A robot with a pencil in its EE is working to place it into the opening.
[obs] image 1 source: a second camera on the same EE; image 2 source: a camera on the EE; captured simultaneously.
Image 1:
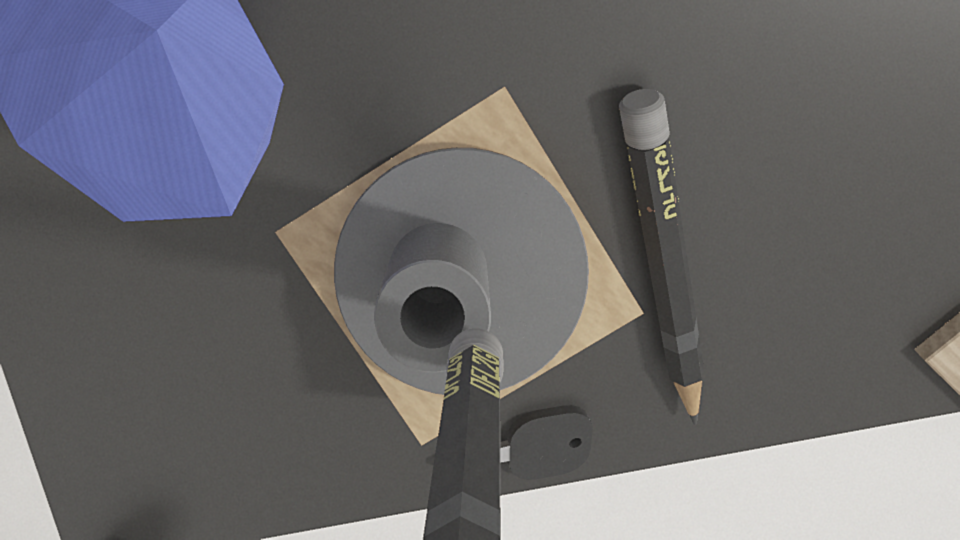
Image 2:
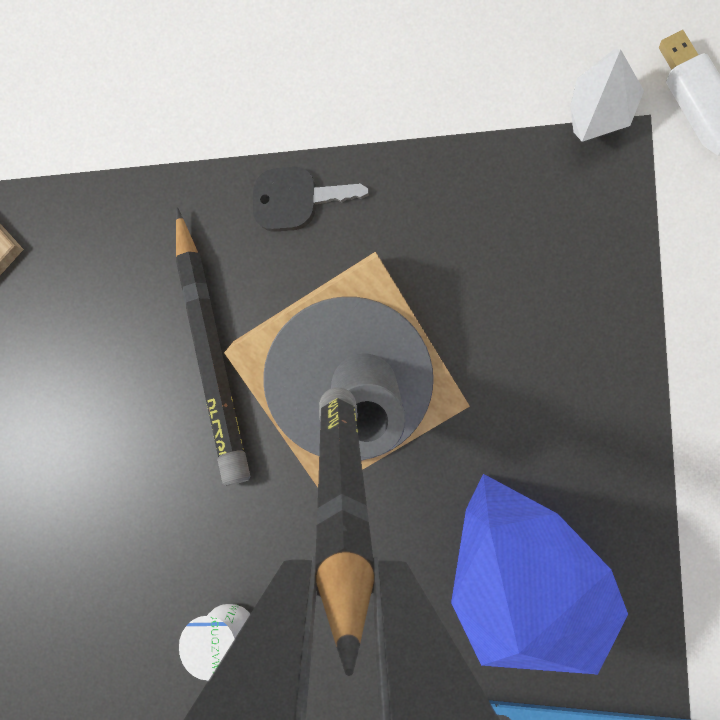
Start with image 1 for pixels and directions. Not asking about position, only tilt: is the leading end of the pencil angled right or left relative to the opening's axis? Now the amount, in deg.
right, 2°

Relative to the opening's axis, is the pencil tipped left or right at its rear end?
left

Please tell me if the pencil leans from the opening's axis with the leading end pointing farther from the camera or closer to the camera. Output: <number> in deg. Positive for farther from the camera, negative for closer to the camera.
0

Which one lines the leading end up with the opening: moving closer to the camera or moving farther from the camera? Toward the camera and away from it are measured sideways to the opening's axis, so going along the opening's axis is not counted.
closer

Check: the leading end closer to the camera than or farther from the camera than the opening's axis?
farther

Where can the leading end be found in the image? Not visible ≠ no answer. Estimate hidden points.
(476, 352)

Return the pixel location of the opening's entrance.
(432, 317)

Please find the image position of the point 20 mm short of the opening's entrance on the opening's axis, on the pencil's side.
(428, 348)

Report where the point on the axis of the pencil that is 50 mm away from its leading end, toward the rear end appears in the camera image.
(468, 458)

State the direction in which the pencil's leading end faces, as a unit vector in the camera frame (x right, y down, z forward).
[0.02, -0.23, 0.97]

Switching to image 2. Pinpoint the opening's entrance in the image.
(366, 421)

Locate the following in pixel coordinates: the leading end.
(337, 403)

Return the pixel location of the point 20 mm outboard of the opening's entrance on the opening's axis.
(368, 445)

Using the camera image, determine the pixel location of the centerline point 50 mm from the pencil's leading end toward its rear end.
(340, 472)

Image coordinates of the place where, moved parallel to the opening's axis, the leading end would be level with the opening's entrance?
(337, 401)

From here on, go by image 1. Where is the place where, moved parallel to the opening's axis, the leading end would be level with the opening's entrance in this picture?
(475, 348)
